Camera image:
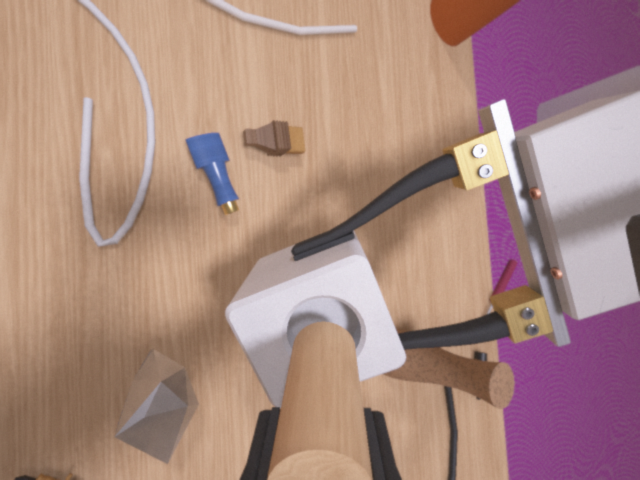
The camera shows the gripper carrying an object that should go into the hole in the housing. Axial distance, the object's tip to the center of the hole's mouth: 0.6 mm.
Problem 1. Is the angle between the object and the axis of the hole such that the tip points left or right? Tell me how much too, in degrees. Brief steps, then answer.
Tip at (324, 349)
30 mm back along its center line: (322, 411)
If it were straight, that would be at (324, 409)
The difference has a component of 2.3 px left
At about 3.53 px/mm, that's 2.3 / 3.53 = 0.7 mm
Its tail end leans asin(0.7 / 30) = 1° that way, so its tip points right
Final answer: right, 1 degree

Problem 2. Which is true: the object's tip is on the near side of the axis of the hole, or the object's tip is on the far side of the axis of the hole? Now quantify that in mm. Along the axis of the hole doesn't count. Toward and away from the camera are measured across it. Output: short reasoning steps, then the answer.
Tip at (324, 349), hole at (323, 334)
Gap along the axis ≈ 0.6 mm
Pushed straight in, it lands at (324, 349)
Its miss has a component of 14.2 px to the far side
Scale that way ≈ 2.43 px/mm
Offset = 14.2 / 2.43 = 5.8 mm
Final answer: far side, 5.8 mm

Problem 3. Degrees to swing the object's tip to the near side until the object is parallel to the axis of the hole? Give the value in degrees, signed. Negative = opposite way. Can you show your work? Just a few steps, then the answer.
If it were straight, the object would be seen about 32° from end-on
It's seen about 34° from end-on
Its tail end leans 34 - 32 = 2° to the far side, so its tip points to the near side
Final answer: -2

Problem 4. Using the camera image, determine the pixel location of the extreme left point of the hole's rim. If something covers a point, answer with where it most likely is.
(286, 334)

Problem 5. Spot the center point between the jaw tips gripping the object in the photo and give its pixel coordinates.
(321, 418)

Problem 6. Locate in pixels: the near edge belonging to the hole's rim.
(323, 299)

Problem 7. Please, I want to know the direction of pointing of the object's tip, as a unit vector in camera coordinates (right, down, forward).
[0.03, -0.26, 0.97]

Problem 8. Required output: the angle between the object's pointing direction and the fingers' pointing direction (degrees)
2 degrees
